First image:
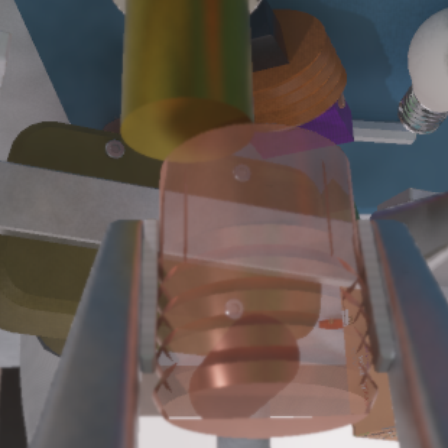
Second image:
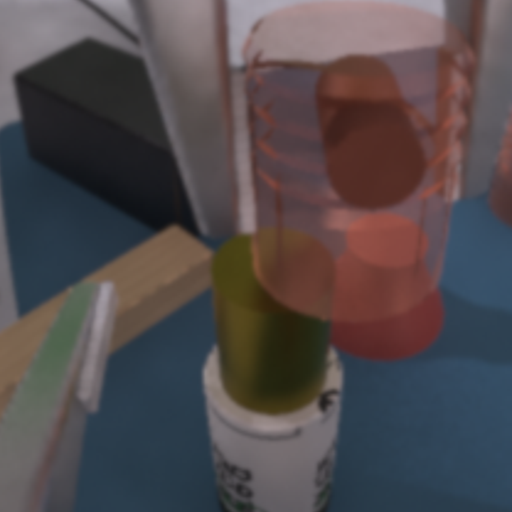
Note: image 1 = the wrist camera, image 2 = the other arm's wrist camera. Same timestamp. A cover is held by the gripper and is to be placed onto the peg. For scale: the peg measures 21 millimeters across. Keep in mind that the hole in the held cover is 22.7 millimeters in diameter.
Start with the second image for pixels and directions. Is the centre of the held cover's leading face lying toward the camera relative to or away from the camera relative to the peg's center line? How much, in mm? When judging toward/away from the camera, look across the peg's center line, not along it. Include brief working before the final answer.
The second image: leading end at [347, 259], peg at [273, 267]
The first image: leading end at [254, 175], peg at [187, 132]
Let g be the gap along the axis, d the offset away from the second image's camera, and s the offset to the right in the second image
s ≈ 12.1 mm
In the second image it looks 1.4 mm out along the axis: 0.73 g + 0.68 d - 0.05 s = 1.4
In the first image it looks 6.9 mm out along the axis: 0.88 g - 0.46 d + 0.16 s = 6.9
Solving: g = 4.6 mm, d = -2.0 mm
So: 2.0 mm toward
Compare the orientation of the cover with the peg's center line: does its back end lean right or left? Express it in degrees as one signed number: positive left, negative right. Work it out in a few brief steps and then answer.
Leading end at [347, 259]
30 mm back along its center line: [356, 88]
If it were straight, that would be at [363, 96]
The difference has a component of 6.6 px left
At about 7.27 px/mm, that's 6.6 / 7.27 = 0.9 mm
Its back end leans asin(0.9 / 30) = 2° that way, so its leading end points right
So: 2
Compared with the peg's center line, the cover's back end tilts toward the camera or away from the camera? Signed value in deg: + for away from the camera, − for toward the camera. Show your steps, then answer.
Leading end at [347, 259]
30 mm back along its center line: [356, 88]
If it were straight, that would be at [363, 96]
The difference has a component of 8.1 px away from the camera
At about 3.57 px/mm, that's 8.1 / 3.57 = 2.3 mm
Its back end leans asin(2.3 / 30) = 4° that way, so its leading end points toward the camera
So: 4
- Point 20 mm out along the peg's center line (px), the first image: [187, 251]
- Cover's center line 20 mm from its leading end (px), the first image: [259, 290]
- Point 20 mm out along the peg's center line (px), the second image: [274, 169]
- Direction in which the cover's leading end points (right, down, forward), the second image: [-0.03, 0.79, 0.61]
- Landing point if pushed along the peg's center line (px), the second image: [345, 279]
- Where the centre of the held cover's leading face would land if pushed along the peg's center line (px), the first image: [253, 149]
